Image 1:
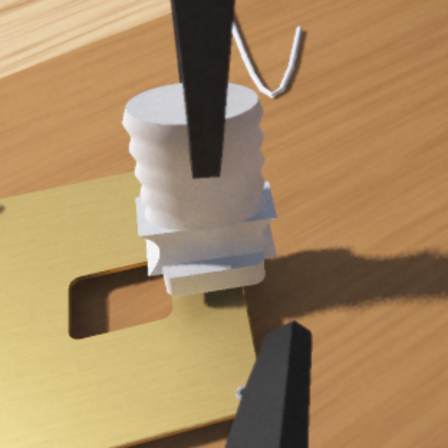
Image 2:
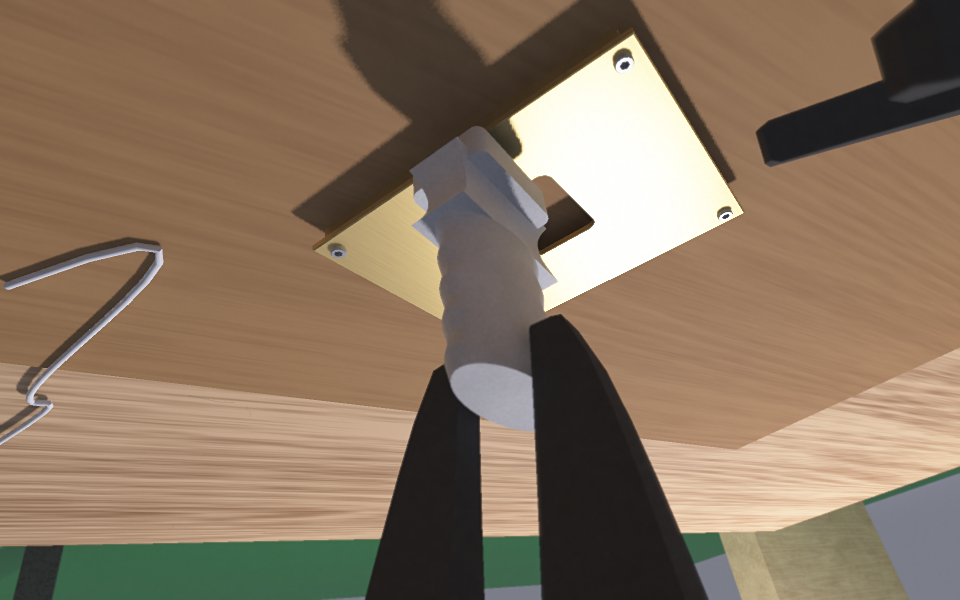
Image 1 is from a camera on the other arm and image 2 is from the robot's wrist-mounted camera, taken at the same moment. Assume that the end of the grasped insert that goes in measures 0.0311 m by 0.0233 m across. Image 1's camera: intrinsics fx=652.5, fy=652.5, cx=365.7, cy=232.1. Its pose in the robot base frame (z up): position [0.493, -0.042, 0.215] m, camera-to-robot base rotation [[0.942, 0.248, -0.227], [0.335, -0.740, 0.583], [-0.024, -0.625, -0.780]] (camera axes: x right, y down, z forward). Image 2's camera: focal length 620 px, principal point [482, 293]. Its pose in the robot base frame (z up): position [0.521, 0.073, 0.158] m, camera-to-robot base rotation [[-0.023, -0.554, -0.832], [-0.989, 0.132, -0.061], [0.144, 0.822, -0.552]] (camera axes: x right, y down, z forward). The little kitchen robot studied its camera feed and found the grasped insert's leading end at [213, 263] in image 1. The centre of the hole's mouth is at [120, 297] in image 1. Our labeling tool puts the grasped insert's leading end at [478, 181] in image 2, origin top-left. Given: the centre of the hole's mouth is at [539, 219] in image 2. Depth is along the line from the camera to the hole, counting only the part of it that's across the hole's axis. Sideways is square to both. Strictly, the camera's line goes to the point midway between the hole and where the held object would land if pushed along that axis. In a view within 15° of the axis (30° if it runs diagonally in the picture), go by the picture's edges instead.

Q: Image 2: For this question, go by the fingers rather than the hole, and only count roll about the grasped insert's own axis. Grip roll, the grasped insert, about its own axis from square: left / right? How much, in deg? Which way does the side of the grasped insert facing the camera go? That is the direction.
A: 0°
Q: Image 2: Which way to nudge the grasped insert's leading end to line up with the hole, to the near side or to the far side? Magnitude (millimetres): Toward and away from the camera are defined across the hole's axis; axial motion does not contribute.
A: Far side, 29.0 mm
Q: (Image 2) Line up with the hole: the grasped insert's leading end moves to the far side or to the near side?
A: Far side
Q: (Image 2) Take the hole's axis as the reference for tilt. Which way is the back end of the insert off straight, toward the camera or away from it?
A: Toward the camera, by 7°.
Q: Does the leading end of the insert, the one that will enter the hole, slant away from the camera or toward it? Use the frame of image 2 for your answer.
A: away
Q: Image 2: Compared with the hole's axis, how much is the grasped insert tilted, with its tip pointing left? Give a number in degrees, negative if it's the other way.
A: -1
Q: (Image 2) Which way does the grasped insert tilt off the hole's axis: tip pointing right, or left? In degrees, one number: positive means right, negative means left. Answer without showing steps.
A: 1
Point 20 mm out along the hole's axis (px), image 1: [99, 261]
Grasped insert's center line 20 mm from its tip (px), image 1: [208, 225]
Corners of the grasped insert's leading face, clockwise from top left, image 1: [165, 243], [252, 231], [263, 283], [170, 297]
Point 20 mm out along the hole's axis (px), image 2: [552, 270]
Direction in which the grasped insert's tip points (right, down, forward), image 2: [-0.09, -0.75, 0.65]
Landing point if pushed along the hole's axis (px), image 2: [476, 166]
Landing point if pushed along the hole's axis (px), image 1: [217, 272]
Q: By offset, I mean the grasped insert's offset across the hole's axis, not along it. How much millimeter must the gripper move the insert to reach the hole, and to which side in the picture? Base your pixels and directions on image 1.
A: 31.6 mm to the left
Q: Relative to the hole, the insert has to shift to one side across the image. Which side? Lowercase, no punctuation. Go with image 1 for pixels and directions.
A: left
